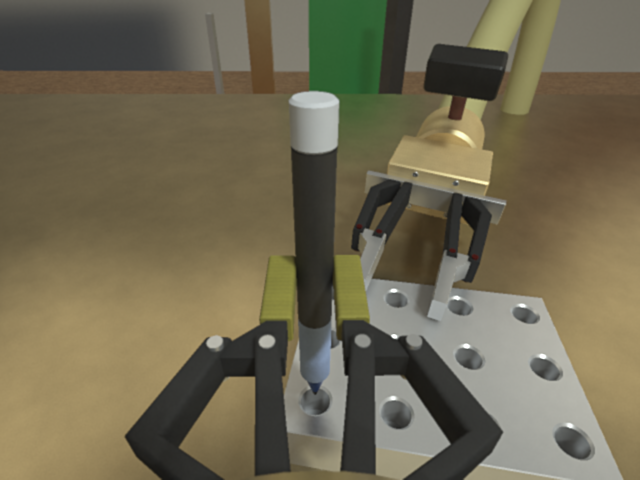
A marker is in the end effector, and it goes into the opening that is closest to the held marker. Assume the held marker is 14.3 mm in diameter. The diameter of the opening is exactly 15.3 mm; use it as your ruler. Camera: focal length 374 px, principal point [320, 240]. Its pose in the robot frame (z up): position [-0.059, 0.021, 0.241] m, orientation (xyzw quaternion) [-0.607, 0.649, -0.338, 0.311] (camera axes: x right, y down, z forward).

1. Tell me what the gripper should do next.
It's lined up and straight, so slide it straight in.
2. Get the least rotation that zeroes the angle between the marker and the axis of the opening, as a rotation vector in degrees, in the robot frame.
[0, 0, 0]
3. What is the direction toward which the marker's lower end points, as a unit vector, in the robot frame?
[0.01, 0.00, -1.00]
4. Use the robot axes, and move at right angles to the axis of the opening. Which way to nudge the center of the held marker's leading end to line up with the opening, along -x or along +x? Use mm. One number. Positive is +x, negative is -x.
0
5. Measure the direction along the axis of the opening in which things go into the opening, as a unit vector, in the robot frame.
[0.00, 0.00, -1.00]
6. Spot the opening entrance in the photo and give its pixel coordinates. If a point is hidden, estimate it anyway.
[315, 399]
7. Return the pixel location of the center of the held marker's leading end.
[315, 393]
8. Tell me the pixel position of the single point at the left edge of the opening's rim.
[300, 399]
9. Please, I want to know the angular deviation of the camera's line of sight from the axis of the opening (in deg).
32
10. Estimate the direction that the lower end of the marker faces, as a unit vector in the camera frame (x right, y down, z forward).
[-0.01, 0.81, 0.58]
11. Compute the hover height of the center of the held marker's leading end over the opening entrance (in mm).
5
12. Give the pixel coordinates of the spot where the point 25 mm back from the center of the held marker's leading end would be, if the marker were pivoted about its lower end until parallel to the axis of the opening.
[315, 363]
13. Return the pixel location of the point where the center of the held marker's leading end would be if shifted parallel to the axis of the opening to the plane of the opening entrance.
[315, 399]
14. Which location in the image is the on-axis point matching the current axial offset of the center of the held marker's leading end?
[315, 393]
